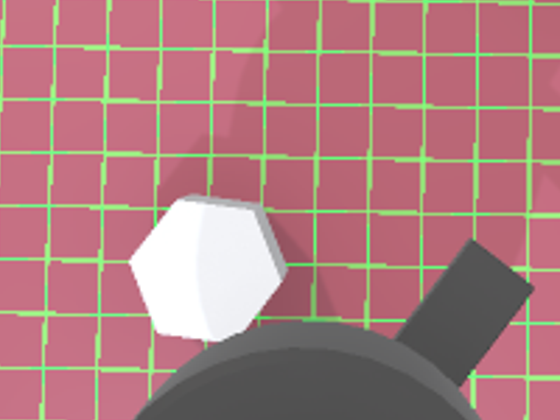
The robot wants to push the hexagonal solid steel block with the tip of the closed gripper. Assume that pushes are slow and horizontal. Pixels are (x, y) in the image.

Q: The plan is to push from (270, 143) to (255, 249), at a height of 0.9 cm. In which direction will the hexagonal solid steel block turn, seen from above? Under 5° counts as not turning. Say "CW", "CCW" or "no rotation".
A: CW
